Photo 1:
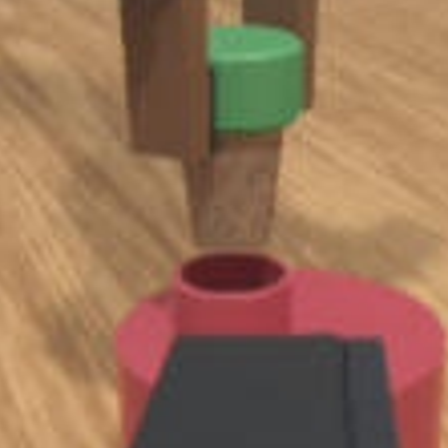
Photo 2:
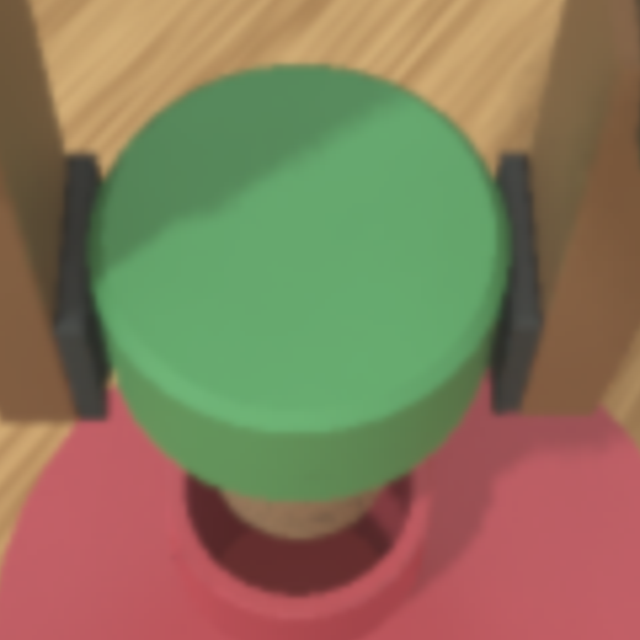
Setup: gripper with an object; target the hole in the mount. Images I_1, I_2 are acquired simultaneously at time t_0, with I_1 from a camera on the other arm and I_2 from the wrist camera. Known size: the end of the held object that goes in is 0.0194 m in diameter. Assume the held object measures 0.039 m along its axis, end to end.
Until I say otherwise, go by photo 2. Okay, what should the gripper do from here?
It's lined up and straight, so push it straight in.
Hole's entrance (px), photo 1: (232, 272)
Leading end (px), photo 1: (232, 237)
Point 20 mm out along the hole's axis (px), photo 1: (231, 175)
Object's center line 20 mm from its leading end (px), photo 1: (230, 138)
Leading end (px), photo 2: (301, 452)
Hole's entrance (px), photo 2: (299, 482)
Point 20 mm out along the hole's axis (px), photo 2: (299, 392)
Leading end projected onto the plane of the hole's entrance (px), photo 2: (301, 482)
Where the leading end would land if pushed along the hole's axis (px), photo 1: (232, 272)
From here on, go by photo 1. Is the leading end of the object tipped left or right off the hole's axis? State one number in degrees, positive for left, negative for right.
0
